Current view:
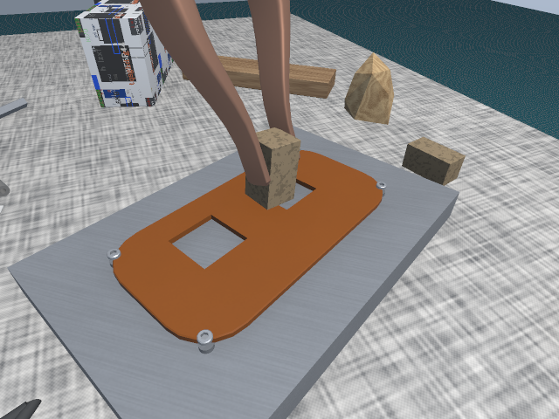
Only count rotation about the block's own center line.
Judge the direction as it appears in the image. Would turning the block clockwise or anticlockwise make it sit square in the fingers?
Anticlockwise
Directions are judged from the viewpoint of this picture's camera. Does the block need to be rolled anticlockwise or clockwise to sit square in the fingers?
Anticlockwise
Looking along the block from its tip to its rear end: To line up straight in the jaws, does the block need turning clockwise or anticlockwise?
Clockwise
